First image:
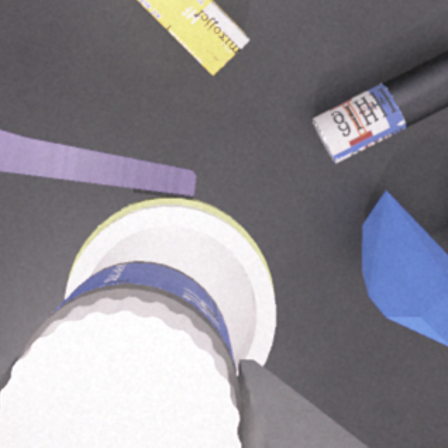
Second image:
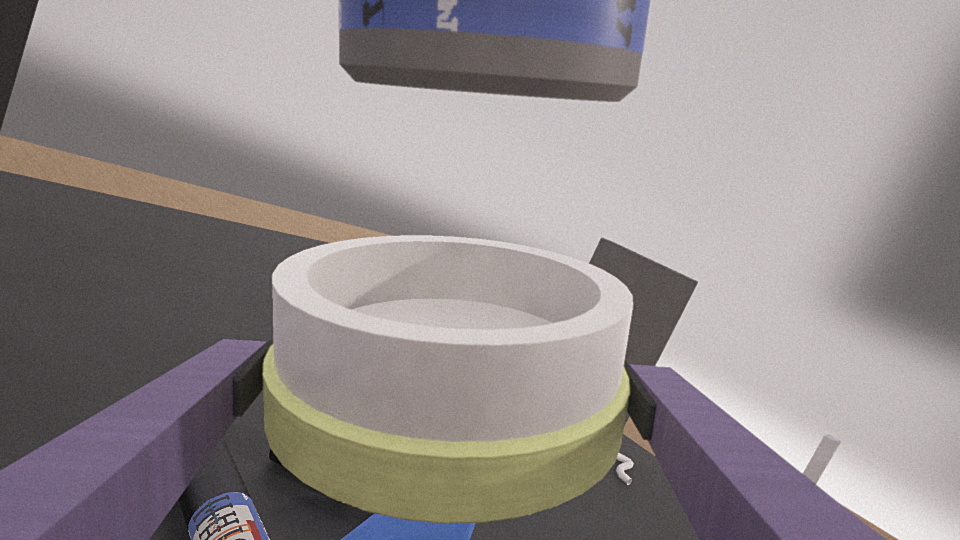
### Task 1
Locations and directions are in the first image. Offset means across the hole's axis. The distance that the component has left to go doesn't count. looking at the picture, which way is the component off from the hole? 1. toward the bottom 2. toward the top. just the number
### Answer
1
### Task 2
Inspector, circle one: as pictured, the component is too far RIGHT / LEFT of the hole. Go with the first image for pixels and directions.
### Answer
Left
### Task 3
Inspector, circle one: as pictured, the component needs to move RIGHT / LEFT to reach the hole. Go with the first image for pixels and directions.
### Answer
Right
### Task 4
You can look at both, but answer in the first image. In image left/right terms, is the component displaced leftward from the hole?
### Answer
Yes
